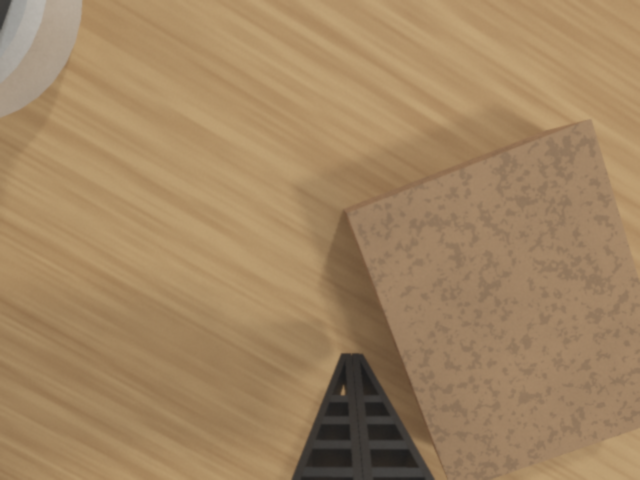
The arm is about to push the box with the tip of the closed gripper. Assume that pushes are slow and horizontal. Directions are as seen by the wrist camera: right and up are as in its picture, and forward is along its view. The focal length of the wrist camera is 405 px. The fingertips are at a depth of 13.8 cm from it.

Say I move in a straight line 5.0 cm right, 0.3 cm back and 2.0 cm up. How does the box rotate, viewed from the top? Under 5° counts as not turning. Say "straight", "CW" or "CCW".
straight
